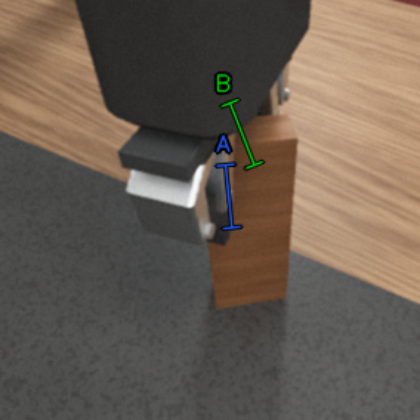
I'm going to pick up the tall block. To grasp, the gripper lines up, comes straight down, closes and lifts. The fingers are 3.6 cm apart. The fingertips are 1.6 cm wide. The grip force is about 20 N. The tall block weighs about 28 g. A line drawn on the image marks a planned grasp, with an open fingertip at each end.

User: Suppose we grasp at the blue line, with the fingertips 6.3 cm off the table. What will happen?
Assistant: It's held firmly, and lifts cleanly.
